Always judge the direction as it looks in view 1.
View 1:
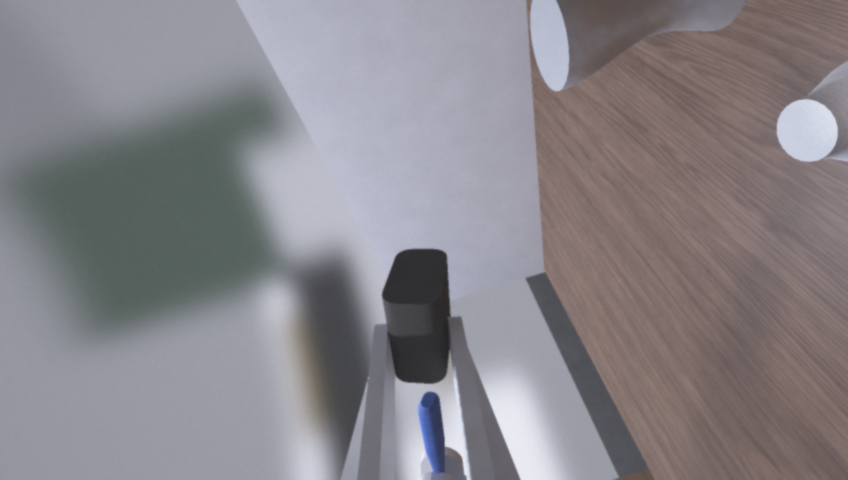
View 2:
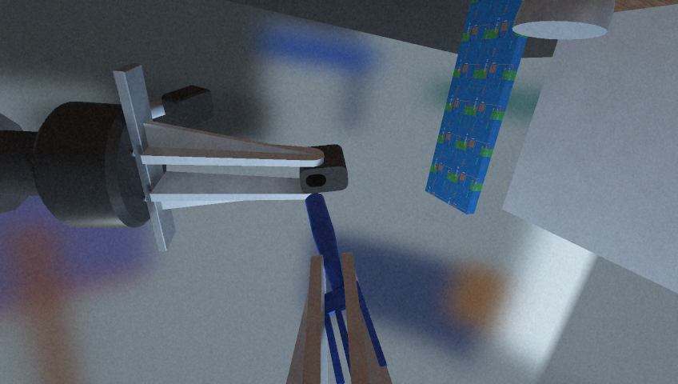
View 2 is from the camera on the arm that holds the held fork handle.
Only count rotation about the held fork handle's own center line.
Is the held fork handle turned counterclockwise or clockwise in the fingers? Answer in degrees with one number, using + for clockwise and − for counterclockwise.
14.3
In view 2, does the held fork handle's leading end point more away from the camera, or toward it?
away
